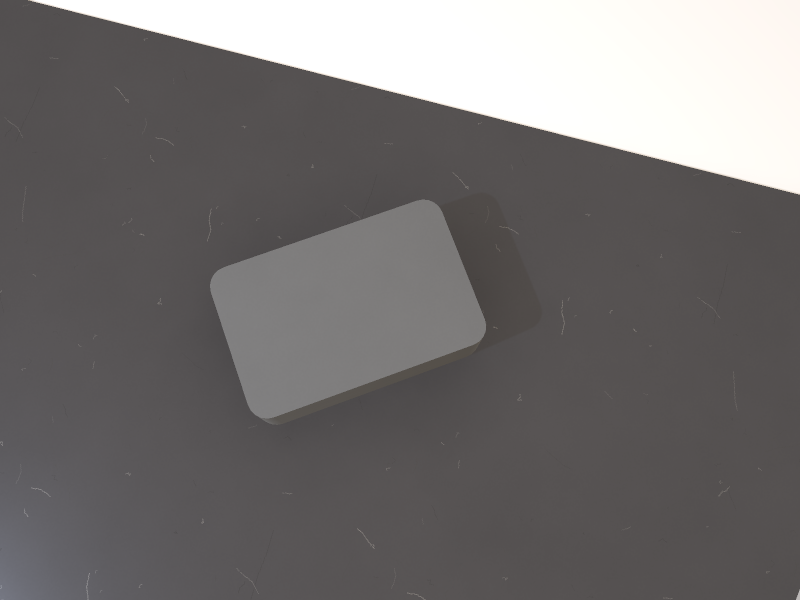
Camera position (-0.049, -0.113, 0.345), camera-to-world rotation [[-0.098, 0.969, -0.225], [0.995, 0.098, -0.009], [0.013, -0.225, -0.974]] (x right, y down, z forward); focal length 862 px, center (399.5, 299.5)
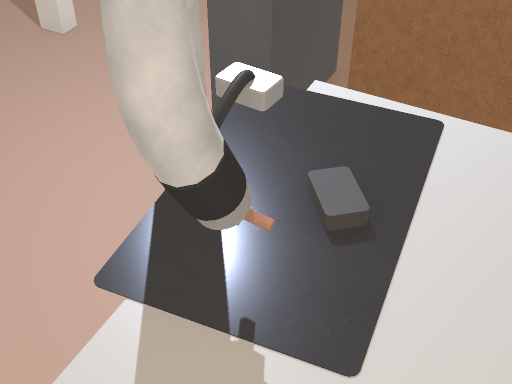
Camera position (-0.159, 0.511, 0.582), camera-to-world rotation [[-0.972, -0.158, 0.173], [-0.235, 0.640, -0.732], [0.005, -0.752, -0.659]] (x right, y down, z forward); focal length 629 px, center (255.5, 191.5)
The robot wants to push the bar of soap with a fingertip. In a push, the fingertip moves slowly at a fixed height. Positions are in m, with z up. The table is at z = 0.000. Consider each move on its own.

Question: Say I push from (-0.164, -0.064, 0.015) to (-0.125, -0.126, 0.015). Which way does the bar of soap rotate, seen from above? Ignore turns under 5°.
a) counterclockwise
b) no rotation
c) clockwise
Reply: b

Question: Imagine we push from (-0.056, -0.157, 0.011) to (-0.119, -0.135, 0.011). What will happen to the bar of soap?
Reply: It slides, and turns clockwise by about 15° (seen from above).

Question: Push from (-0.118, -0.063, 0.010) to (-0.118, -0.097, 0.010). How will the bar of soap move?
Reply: It slides along with almost no turn.

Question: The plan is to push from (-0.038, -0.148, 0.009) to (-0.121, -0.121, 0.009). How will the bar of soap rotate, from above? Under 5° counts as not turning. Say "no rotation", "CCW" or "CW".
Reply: CCW
